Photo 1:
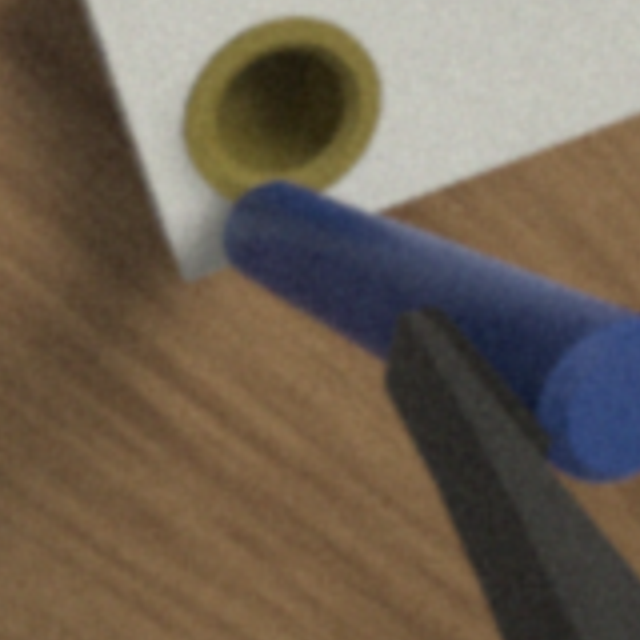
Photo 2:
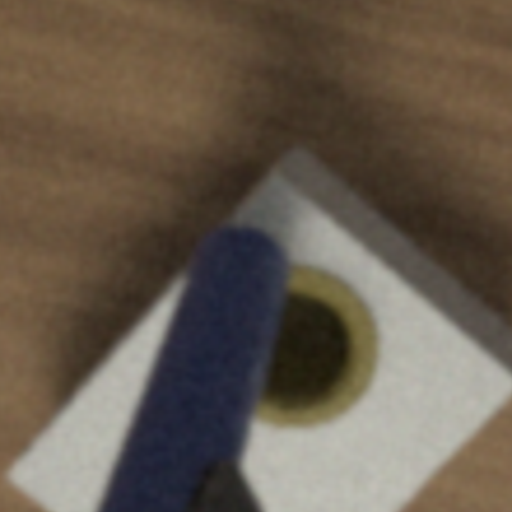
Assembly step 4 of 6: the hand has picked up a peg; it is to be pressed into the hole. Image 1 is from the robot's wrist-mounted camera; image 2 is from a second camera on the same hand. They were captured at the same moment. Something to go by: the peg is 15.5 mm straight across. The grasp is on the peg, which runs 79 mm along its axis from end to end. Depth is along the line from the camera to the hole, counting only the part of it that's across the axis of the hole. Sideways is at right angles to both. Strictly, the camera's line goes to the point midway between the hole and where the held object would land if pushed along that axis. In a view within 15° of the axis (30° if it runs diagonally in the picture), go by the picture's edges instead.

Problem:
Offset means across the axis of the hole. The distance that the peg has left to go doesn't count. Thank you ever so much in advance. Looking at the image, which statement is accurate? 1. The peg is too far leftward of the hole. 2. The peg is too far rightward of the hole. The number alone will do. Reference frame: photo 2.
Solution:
1
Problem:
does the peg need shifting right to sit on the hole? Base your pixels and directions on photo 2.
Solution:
yes
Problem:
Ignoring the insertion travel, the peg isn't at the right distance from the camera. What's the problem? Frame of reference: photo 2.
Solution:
It's too close to the camera.
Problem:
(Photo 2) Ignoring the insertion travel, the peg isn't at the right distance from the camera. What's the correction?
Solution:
Move it farther from the camera.
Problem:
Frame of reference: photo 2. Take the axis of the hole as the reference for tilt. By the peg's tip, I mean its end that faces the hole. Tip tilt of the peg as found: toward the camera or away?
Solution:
As found, the tip is tilted 13° toward the camera.
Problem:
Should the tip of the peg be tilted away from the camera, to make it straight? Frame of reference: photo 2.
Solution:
Yes
